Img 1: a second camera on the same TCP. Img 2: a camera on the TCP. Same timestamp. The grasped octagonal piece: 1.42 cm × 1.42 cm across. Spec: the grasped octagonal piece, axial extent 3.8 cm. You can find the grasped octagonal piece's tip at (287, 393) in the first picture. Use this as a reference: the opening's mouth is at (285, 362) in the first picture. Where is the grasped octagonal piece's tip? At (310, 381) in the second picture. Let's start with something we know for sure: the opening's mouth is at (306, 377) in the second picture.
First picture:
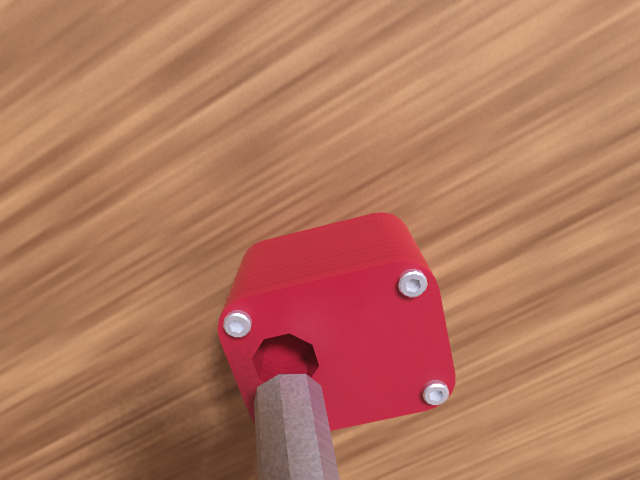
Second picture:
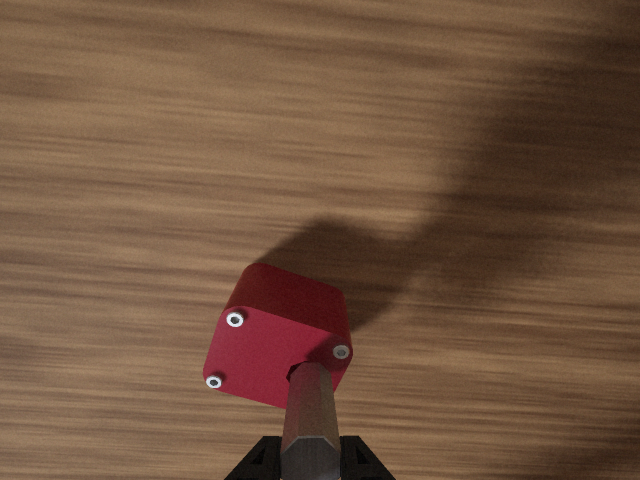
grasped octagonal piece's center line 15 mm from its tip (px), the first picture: (295, 458)
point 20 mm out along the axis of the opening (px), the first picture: (278, 426)
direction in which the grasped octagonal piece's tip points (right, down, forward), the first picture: [-0.16, -0.58, 0.80]
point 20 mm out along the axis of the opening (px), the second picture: (304, 426)
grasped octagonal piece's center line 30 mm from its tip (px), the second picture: (310, 442)
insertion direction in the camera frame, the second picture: [-0.01, -0.36, 0.93]
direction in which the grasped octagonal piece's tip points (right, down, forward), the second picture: [-0.03, -0.06, 1.00]
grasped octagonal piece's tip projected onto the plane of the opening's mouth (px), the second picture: (311, 369)
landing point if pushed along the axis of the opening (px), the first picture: (289, 377)
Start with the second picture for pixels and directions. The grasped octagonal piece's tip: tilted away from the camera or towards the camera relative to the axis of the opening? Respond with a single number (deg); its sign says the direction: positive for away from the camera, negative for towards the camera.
18
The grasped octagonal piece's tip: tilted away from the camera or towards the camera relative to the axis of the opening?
away
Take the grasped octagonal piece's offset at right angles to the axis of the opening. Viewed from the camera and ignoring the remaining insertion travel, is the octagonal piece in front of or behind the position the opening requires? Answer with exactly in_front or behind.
in_front
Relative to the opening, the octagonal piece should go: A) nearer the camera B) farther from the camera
B
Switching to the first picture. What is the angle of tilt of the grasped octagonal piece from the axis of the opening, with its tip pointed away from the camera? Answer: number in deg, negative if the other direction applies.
-14
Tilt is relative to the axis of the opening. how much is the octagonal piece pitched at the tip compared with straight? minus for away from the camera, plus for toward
+14°
